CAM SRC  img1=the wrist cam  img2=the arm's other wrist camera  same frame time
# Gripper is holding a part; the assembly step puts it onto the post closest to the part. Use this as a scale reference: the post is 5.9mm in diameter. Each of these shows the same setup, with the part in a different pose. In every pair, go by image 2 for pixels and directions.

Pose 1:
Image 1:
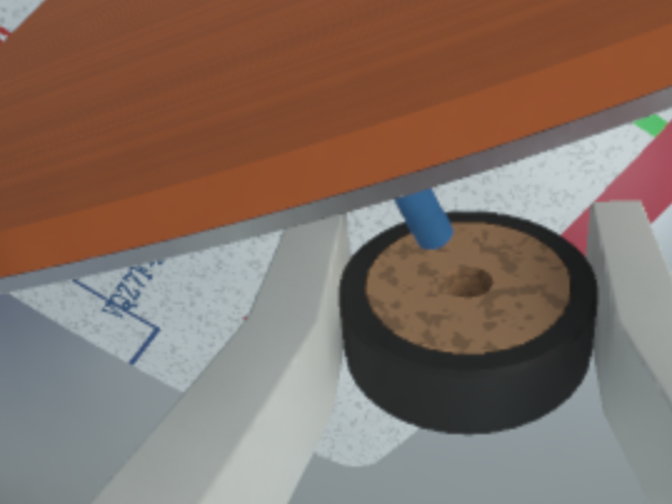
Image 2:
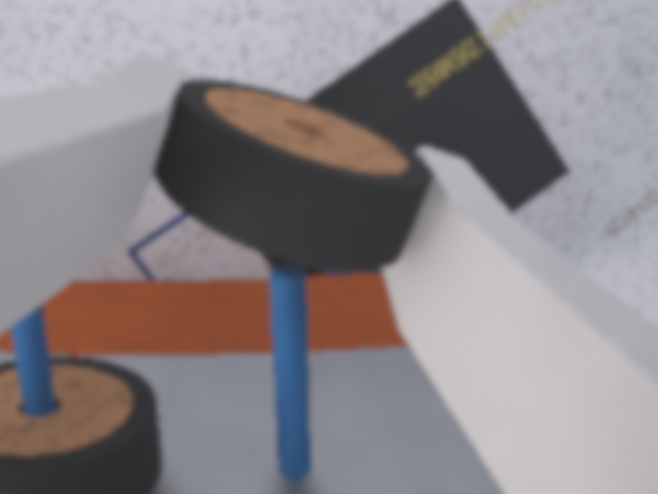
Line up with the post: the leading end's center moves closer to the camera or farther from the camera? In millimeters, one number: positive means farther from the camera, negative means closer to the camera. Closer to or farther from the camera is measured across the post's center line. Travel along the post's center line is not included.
0
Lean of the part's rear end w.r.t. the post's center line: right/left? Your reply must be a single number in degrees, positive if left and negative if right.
-21
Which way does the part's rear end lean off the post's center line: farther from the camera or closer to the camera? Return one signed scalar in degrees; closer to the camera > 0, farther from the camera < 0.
+3

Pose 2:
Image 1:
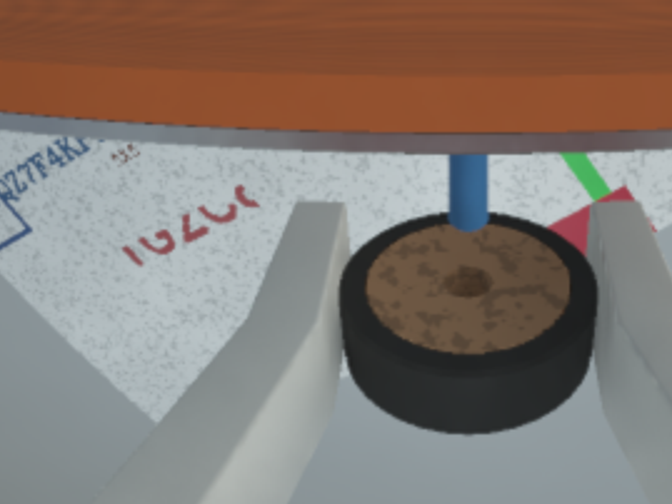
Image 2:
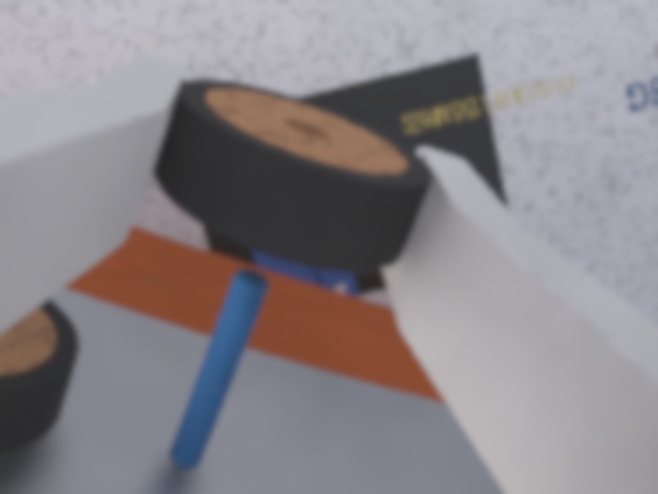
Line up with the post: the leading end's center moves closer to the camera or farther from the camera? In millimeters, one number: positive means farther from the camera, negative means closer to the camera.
0
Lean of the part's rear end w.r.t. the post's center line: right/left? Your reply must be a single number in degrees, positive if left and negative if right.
0
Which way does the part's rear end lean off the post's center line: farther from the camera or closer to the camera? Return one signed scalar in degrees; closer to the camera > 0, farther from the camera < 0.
0

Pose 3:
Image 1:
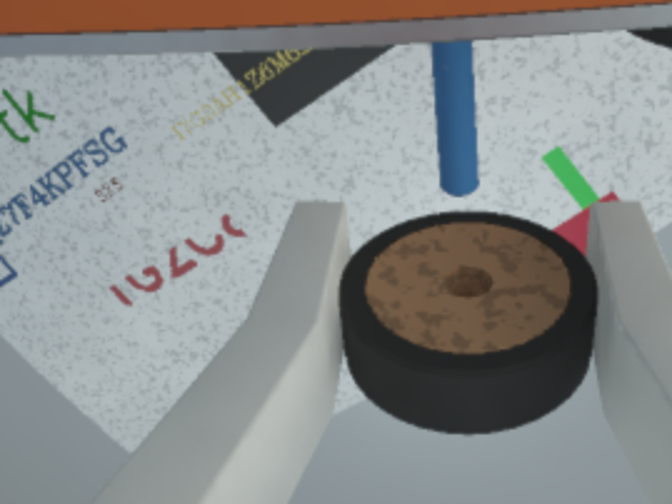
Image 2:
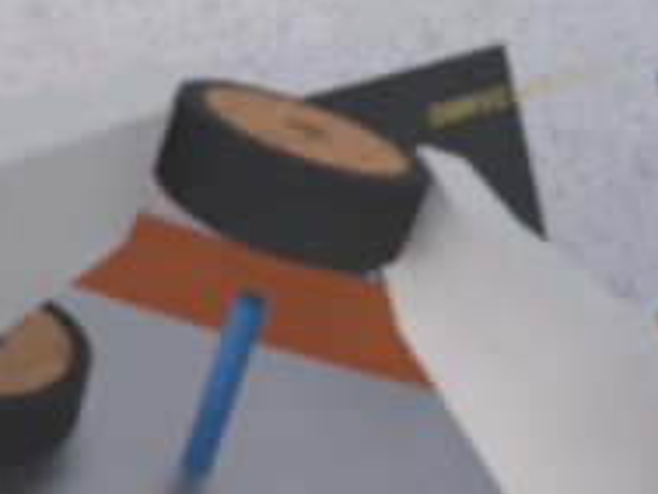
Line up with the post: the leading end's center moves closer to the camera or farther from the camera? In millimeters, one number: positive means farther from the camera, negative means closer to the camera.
+1
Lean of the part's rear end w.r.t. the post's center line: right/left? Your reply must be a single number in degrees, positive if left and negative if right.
-2
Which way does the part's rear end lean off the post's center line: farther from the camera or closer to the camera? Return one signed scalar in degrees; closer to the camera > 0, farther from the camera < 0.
-5
